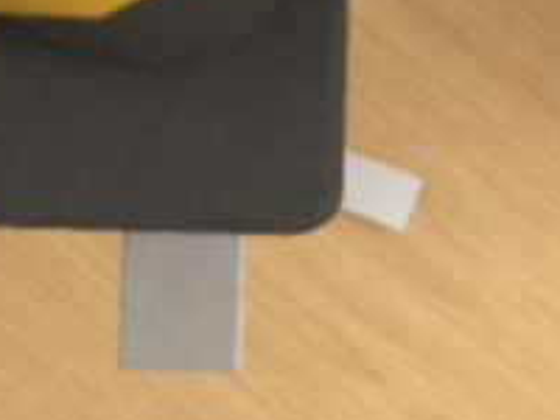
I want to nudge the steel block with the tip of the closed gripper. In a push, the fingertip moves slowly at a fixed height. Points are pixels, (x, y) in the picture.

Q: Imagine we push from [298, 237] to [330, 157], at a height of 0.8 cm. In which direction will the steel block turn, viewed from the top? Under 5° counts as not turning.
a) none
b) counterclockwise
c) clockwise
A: c
